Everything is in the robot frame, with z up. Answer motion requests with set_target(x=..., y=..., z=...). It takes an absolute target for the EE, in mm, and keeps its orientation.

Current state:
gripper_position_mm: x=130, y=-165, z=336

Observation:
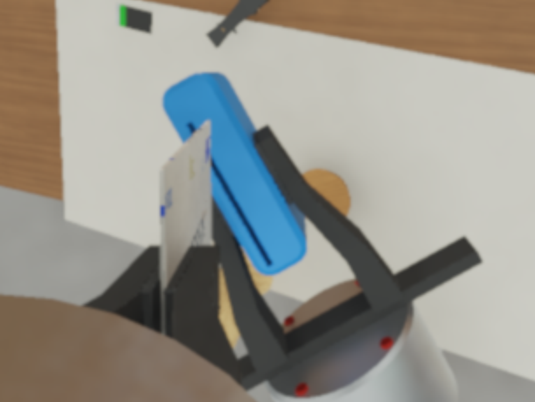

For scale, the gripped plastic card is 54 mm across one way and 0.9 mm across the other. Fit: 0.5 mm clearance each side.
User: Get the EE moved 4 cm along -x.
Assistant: set_target(x=90, y=-165, z=336)
